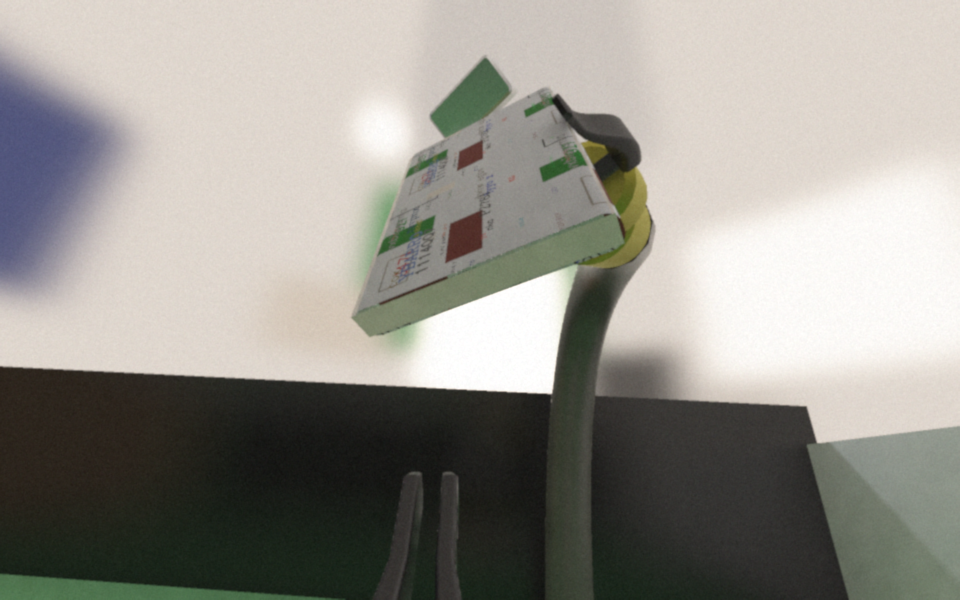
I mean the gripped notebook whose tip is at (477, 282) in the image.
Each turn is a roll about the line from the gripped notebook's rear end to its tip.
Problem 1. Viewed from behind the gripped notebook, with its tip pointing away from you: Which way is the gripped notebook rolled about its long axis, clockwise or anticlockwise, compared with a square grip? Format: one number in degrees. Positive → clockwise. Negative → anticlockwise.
-17
